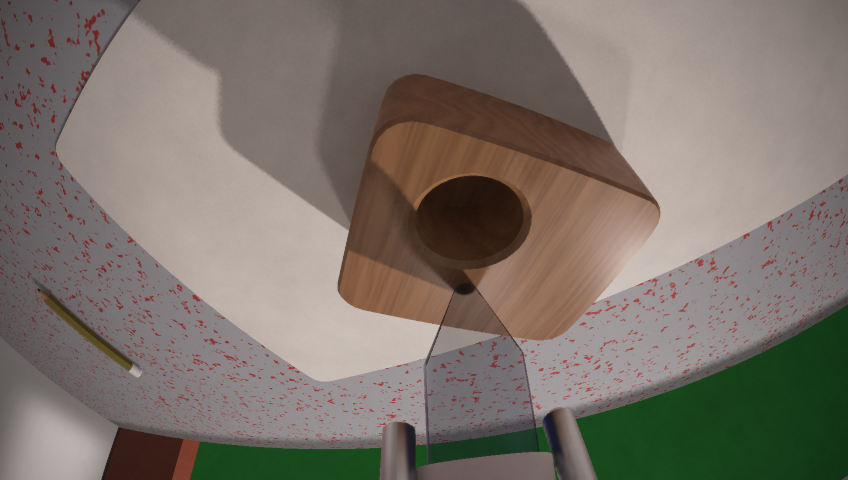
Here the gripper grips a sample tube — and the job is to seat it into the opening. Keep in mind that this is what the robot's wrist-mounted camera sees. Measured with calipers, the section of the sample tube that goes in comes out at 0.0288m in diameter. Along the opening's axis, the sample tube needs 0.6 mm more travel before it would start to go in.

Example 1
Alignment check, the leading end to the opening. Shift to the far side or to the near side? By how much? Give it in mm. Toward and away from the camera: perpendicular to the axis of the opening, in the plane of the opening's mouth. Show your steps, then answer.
Leading end at (465, 289), opening at (470, 226)
Gap along the axis ≈ 0.6 mm
Pushed straight in, it lands at (465, 288)
Its miss has a component of 60.9 px to the far side
Scale that way ≈ 2.35 px/mm
Offset = 60.9 / 2.35 = 25.9 mm
=> Near side, 25.9 mm

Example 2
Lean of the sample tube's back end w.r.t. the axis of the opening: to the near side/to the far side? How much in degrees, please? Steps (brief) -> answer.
If it were straight, the sample tube would be seen about 50° from end-on
It's seen about 56° from end-on
Its back end leans 56 - 50 = 6° to the far side, so its leading end points to the near side
=> Far side, 6 deg

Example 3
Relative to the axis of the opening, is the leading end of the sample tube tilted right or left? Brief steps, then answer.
Leading end at (465, 289)
50 mm back along its center line: (482, 445)
If it were straight, that would be at (476, 441)
The difference has a component of 6.1 px right
At about 3.98 px/mm, that's 6.1 / 3.98 = 1.5 mm
Its back end leans asin(1.5 / 50) = 2° that way, so its leading end points left
=> Left

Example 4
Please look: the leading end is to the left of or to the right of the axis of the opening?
Left

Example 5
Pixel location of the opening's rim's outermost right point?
(524, 220)

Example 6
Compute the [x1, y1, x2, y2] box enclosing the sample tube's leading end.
[454, 283, 476, 296]

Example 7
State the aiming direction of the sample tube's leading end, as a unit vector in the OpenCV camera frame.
[-0.03, -0.73, 0.69]

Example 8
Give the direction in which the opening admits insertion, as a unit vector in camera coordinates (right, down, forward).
[0.02, -0.65, 0.76]

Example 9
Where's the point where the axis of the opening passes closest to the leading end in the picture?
(470, 227)
